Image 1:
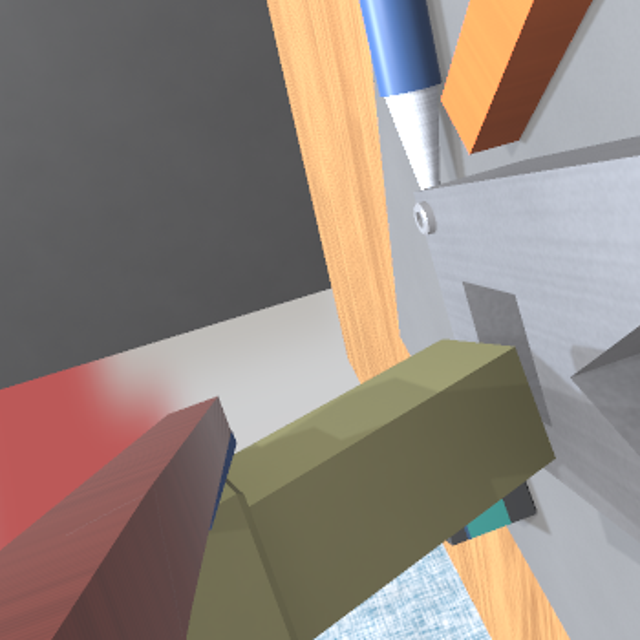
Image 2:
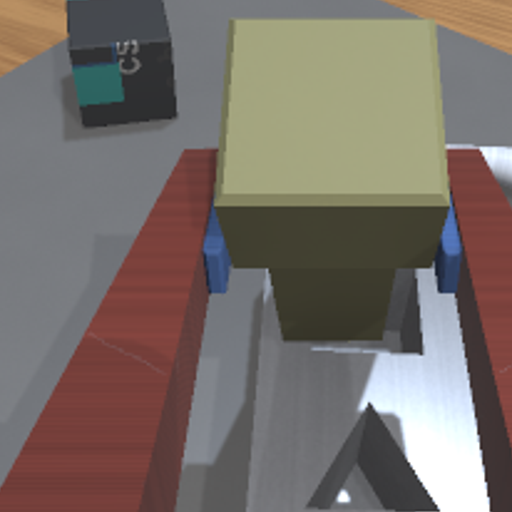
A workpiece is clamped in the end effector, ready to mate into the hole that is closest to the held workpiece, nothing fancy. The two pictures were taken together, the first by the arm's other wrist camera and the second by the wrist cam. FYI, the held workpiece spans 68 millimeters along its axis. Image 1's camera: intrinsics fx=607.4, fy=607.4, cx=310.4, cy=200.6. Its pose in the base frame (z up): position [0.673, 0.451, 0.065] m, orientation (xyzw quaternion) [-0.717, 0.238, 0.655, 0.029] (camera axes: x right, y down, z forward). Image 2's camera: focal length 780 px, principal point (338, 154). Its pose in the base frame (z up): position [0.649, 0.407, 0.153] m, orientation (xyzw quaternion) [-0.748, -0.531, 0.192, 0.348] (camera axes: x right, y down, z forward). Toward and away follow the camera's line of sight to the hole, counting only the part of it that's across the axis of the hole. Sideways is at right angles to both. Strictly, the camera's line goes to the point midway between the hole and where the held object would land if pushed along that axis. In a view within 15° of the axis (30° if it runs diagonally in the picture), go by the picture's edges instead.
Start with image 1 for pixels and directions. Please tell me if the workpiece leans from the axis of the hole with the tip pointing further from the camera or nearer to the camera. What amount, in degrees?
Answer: Further, 15.3°
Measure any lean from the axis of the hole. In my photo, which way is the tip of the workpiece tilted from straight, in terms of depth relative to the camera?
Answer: Away from the camera
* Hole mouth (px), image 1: (502, 347)
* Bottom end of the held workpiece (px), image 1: (494, 393)
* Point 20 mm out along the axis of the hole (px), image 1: (393, 383)
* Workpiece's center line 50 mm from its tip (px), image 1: (228, 563)
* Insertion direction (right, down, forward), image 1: [0.95, -0.27, 0.14]
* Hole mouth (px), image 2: (366, 305)
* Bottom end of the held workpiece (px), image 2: (332, 293)
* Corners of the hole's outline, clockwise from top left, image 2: (313, 260), (415, 265), (424, 355), (311, 350)
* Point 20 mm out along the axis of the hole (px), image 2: (378, 239)
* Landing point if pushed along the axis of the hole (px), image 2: (330, 304)
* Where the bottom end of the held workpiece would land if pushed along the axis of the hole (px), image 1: (514, 387)
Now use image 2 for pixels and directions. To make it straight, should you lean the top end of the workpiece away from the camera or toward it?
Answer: away
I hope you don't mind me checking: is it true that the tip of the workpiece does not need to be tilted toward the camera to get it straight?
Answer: No
